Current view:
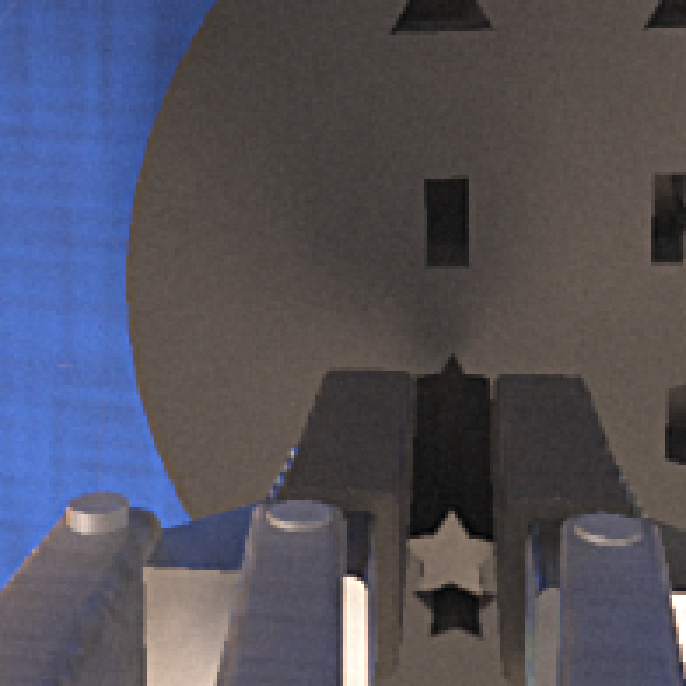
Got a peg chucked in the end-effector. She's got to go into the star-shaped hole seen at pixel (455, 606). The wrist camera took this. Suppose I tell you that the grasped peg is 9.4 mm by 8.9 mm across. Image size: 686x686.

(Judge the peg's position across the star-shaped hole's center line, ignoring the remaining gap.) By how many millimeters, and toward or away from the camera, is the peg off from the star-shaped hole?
36 mm toward the camera.
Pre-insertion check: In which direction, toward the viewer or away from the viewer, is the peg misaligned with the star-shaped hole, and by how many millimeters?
Toward the viewer, 36 mm
